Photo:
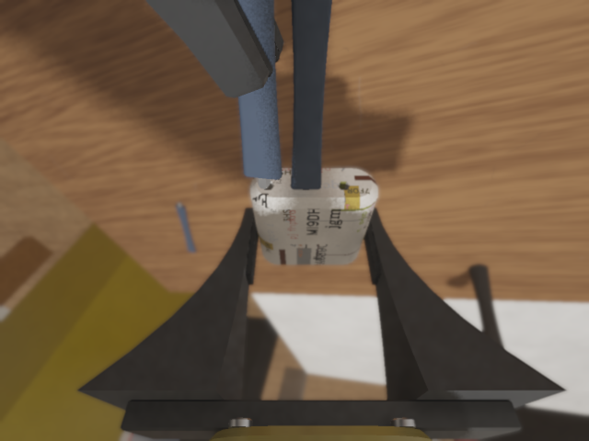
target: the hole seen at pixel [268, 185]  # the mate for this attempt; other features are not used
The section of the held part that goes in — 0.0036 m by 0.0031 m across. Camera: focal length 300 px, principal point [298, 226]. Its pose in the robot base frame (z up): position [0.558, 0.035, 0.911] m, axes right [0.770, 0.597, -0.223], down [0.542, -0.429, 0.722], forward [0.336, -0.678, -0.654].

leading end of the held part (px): [263, 186]
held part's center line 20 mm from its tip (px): [259, 120]
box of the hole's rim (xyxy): [262, 181, 274, 189]
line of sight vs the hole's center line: 42 degrees
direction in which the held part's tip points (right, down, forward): [-0.05, 0.56, 0.83]
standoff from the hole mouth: 11.0 mm
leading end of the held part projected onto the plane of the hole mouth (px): [267, 211]
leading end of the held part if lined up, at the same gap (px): [264, 159]
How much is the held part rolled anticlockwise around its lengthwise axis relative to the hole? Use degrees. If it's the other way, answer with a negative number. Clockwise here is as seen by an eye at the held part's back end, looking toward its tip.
-6
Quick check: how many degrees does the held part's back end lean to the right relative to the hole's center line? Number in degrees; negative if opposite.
3
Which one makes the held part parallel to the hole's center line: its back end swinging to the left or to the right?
left
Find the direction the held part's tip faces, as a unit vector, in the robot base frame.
[0.55, -0.83, -0.12]
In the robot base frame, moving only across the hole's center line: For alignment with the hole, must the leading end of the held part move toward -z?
yes
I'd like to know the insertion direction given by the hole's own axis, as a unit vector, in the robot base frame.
[0.58, -0.80, -0.13]
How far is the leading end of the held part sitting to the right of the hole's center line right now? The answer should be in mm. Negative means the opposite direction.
-1.2
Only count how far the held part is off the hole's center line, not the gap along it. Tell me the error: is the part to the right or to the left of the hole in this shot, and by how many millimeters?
To the left, 1.2 millimeters
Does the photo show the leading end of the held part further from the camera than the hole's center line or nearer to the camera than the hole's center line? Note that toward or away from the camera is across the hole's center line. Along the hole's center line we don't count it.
nearer
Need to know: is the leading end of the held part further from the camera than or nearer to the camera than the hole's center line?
nearer
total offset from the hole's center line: 10.1 mm
